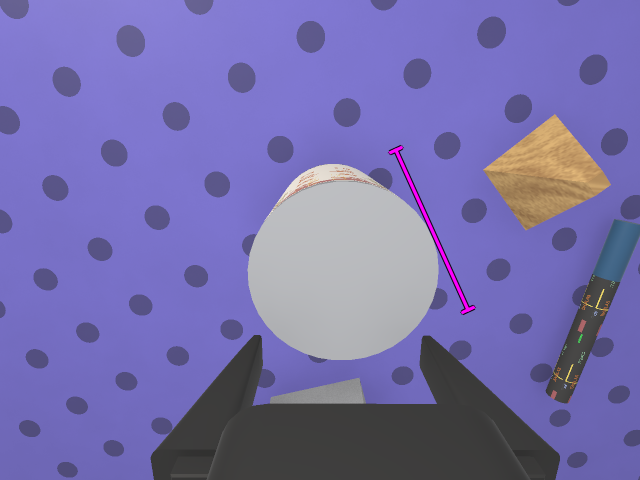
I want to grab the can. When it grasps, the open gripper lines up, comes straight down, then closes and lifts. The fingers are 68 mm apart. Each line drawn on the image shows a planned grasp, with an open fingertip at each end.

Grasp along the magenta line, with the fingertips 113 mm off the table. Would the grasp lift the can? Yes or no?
No
